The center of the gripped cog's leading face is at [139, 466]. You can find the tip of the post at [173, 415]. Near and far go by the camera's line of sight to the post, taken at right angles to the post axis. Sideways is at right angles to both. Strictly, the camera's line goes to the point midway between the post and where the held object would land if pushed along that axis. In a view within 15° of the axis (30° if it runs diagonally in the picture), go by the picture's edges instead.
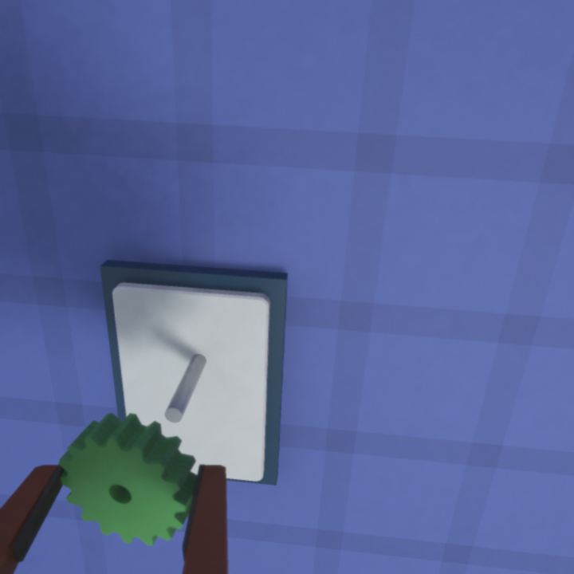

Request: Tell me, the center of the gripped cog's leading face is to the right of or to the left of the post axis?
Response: left
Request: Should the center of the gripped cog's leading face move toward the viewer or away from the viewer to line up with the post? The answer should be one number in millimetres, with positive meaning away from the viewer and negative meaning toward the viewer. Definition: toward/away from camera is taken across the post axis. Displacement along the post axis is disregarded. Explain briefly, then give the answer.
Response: Leading end at [139, 466], post at [173, 415]
Gap along the axis ≈ 26.8 mm
Pushed straight on, it lands at [169, 404]
Its miss has a component of 8.3 px toward the viewer
Scale that way ≈ 2.49 px/mm
Offset = 8.3 / 2.49 = 3.3 mm
Answer: 3.3
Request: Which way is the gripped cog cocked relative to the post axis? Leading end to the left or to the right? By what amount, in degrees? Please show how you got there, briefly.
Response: Leading end at [139, 466]
10 mm back along its center line: [119, 494]
If it were straight, that would be at [125, 495]
The difference has a component of 5.3 px to the left
At about 4.08 px/mm, that's 5.3 / 4.08 = 1.3 mm
Its rear end leans asin(1.3 / 10) = 7° that way, so its leading end points to the right
Answer: 7 degrees right
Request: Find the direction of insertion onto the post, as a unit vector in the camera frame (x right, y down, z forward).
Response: [0.10, -0.41, 0.91]
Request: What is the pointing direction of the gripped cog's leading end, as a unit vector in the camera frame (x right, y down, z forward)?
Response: [0.23, -0.40, 0.89]
